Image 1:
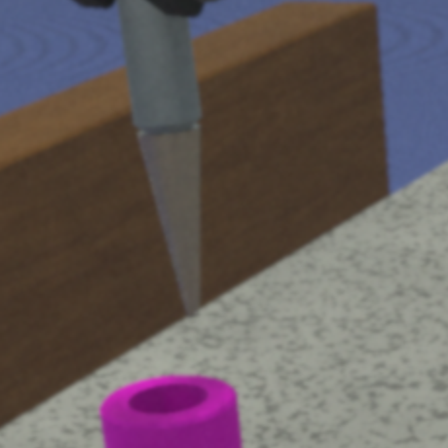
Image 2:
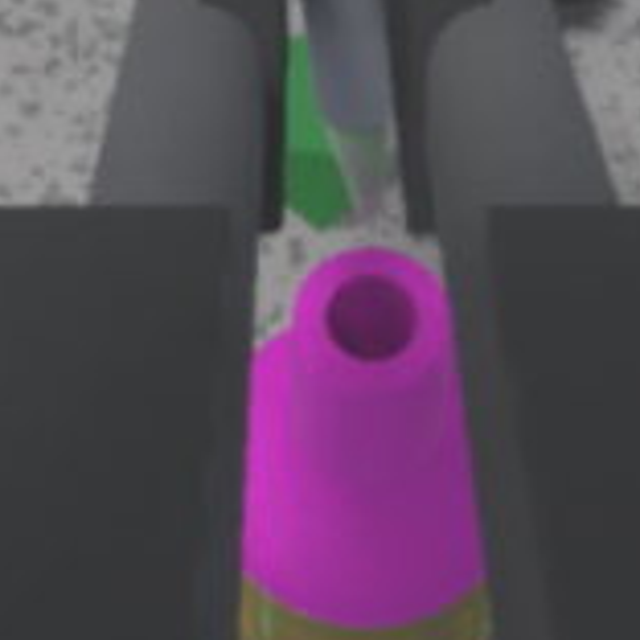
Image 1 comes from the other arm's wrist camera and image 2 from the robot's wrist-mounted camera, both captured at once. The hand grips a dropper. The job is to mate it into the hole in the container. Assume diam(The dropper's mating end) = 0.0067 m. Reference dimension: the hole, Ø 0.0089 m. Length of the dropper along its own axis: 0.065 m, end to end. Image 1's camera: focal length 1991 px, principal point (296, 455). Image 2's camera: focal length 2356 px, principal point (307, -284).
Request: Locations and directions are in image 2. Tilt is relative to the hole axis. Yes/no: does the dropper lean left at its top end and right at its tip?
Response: yes
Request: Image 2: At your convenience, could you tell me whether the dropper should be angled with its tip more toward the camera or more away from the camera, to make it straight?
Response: Away
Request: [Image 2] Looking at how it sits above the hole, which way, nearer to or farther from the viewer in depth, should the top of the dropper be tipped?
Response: Toward the viewer
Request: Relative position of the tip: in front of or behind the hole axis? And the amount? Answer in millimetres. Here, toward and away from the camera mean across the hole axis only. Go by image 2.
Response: 5.1 mm behind
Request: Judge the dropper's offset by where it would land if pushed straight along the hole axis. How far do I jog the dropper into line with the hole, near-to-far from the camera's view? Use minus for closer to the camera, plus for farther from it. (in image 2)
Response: -5.1 mm
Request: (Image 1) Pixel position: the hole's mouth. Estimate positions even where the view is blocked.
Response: (168, 398)
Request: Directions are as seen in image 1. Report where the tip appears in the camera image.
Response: (193, 315)
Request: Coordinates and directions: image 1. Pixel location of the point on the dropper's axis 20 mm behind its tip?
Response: (169, 134)
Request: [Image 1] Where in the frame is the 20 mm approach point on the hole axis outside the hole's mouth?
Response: (147, 222)
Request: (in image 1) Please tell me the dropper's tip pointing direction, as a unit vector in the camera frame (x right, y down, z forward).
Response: [0.11, 0.95, 0.31]
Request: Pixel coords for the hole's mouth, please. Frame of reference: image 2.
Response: (371, 317)
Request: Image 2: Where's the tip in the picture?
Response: (372, 227)
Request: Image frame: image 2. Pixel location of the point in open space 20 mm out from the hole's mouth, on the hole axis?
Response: (376, 212)
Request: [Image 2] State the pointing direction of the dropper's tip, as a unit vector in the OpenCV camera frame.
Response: [0.08, 0.68, 0.72]
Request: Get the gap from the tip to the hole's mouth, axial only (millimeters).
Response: 8.0
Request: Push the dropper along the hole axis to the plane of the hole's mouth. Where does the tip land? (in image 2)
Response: (370, 268)
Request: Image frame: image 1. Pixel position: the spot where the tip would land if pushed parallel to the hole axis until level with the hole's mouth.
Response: (201, 383)
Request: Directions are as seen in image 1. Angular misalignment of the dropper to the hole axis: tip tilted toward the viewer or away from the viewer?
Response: Toward
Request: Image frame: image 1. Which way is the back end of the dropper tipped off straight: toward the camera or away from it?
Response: The back end is tipped away from the camera.
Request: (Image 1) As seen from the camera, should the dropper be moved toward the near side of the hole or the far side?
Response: near
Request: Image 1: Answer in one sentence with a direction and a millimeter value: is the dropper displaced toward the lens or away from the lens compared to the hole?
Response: It is displaced 3.4 mm away from the lens.
